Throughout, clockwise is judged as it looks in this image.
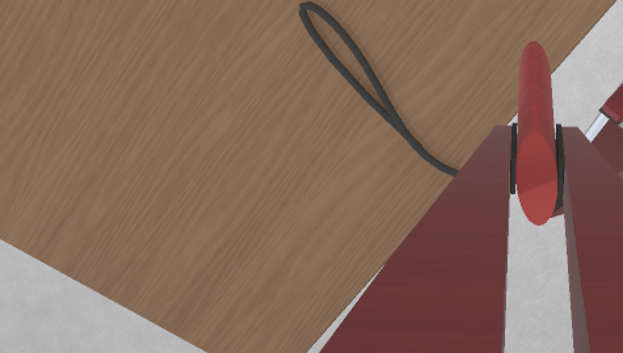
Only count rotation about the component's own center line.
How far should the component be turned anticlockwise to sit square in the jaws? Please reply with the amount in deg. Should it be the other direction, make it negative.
-4

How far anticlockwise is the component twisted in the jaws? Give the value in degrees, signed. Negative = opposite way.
4
